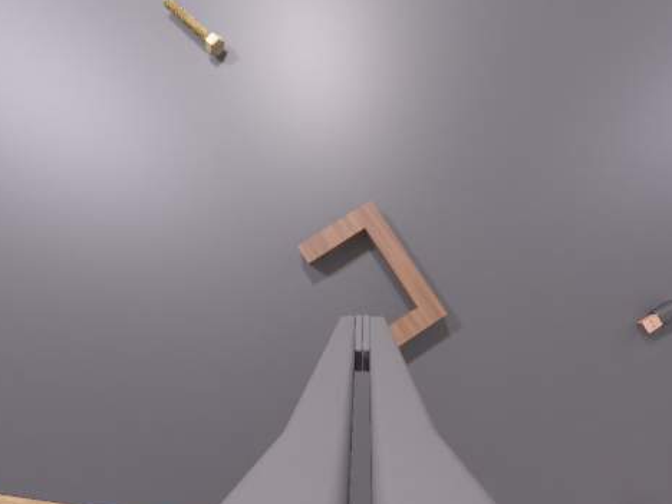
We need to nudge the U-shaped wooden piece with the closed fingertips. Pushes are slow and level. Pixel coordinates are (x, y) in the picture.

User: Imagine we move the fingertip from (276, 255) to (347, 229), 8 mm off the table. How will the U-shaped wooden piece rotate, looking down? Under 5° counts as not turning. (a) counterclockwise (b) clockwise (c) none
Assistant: b
